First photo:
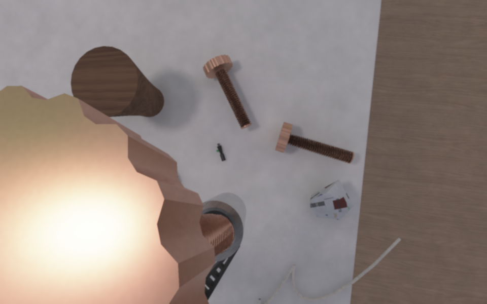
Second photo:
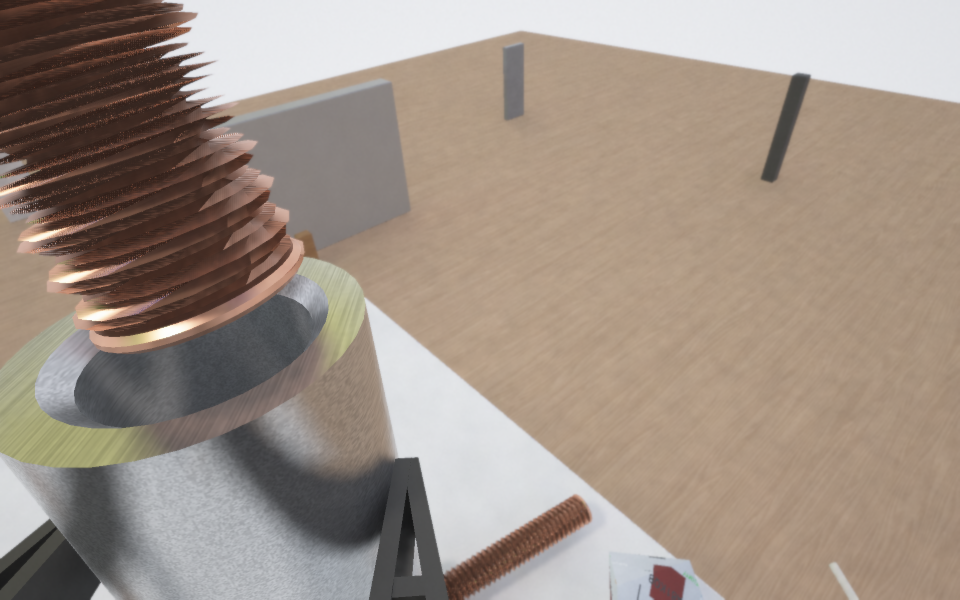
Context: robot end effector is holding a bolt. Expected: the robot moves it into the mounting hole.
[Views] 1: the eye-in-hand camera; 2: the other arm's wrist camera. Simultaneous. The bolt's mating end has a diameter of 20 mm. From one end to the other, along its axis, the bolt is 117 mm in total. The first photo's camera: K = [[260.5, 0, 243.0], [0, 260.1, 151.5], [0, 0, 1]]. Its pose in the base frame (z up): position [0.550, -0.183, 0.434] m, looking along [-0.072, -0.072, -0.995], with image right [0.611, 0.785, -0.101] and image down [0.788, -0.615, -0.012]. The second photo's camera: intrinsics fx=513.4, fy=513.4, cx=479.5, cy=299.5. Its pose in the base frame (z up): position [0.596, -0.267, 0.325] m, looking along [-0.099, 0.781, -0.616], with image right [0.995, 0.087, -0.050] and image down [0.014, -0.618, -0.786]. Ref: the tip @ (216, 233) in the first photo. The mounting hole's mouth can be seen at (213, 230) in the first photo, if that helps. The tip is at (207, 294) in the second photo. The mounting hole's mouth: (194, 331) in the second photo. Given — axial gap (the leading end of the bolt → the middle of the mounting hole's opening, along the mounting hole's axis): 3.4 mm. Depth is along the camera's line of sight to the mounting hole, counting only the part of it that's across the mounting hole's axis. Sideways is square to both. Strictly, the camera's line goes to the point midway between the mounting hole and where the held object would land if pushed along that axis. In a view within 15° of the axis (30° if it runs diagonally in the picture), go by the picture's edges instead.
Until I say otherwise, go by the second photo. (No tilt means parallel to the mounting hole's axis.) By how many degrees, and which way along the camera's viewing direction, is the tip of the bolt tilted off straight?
7° toward the camera

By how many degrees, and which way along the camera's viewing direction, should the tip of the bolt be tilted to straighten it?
7° away from the camera

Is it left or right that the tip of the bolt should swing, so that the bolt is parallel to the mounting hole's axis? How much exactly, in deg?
left, 8°

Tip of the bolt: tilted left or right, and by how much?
Right by 8°

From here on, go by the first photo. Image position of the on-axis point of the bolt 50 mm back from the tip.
(183, 241)

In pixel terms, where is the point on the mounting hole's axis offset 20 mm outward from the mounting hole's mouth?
(207, 239)

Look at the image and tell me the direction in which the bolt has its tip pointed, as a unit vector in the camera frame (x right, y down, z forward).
[0.13, 0.24, 0.96]

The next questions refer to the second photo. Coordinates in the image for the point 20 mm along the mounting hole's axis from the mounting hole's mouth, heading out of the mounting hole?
(101, 116)

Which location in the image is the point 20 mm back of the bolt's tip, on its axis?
(75, 71)

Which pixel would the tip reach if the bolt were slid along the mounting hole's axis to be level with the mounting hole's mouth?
(219, 324)

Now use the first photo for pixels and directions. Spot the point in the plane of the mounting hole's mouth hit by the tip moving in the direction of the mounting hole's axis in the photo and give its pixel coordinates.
(217, 232)

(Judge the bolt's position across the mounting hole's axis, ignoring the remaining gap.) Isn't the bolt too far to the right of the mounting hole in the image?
Yes

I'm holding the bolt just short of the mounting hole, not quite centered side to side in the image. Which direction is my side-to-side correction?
Leftward.
